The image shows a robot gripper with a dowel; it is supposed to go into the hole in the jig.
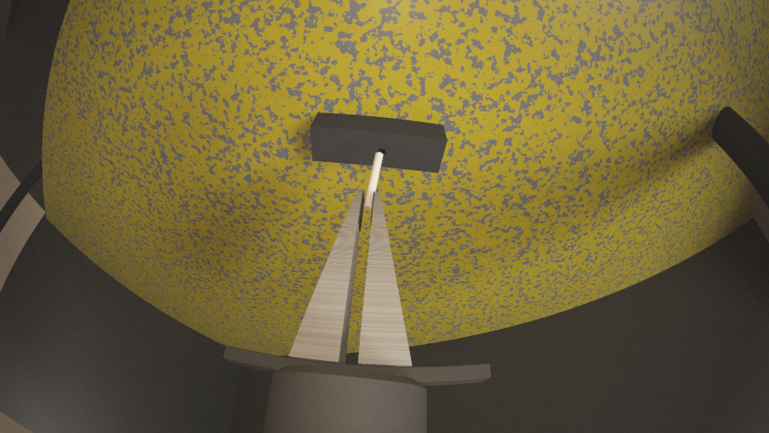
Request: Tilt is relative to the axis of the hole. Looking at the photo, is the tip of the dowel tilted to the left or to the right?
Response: To the right.
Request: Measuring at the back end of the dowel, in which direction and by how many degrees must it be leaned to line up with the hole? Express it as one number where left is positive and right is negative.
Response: -6°
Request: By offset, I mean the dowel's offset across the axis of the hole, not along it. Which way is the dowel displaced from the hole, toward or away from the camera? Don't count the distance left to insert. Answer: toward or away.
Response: toward
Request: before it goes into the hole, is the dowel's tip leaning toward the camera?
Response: yes
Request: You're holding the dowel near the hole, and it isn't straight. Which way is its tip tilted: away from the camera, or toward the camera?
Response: toward
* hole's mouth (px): [381, 152]
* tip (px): [379, 153]
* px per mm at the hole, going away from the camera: 1.1
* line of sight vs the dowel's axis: 55 deg
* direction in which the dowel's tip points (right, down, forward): [0.17, -0.91, 0.38]
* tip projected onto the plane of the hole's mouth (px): [381, 134]
